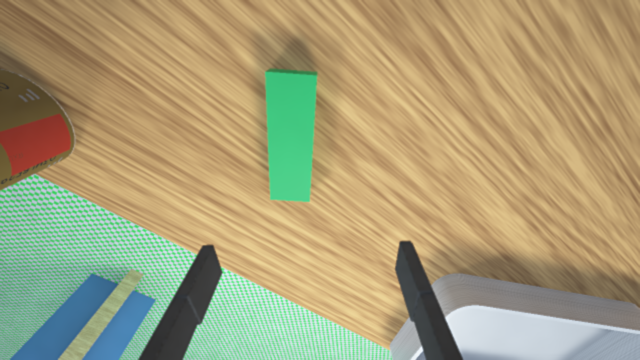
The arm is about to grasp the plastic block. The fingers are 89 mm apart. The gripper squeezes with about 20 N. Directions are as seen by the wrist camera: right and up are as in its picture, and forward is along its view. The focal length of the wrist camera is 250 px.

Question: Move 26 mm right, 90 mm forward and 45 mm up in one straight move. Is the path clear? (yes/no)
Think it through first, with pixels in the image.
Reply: Path of the gripper's tip: (307, 257) to (343, 172)
Height above the table: 85 mm to -16 mm
After 71 mm, a finger hits the plastic block at (276, 199).
Answer: no
